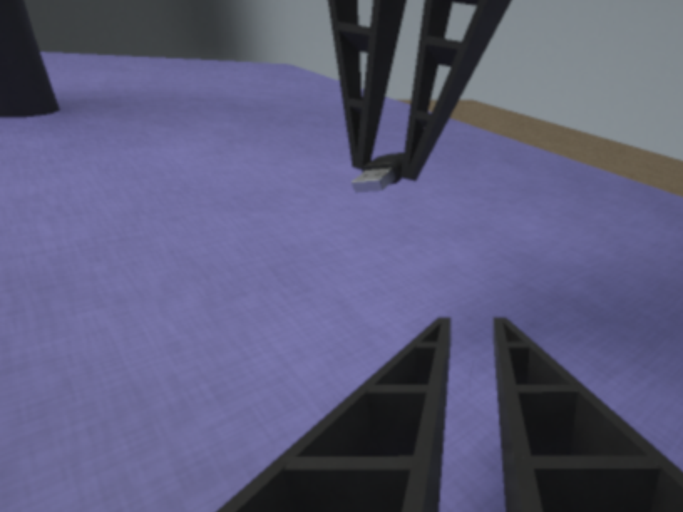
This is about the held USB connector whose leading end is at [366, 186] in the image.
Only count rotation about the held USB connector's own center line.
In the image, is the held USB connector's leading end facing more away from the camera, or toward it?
toward
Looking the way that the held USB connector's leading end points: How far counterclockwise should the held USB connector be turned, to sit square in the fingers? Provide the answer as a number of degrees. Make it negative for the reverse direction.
16
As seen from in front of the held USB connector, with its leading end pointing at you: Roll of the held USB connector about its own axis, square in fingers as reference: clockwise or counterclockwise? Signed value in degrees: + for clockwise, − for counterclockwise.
-16
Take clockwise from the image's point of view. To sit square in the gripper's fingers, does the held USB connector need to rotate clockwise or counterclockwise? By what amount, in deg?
clockwise, 16 deg
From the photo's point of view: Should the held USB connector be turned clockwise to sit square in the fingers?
yes
